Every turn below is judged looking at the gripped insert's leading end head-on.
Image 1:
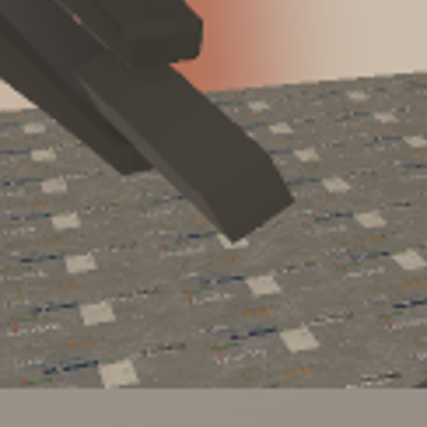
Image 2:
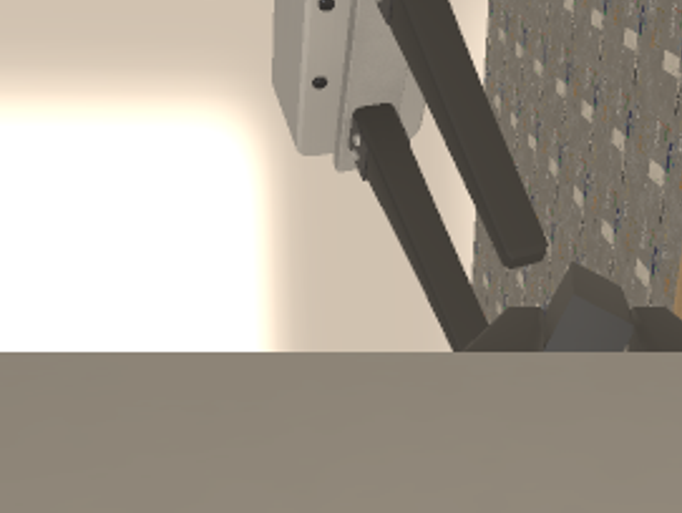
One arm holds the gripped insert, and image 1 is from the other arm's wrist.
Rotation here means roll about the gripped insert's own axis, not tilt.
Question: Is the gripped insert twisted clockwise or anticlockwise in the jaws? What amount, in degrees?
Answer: Anticlockwise, 28°
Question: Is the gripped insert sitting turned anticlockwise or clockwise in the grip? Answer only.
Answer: Anticlockwise
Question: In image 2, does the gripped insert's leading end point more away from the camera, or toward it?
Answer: Away
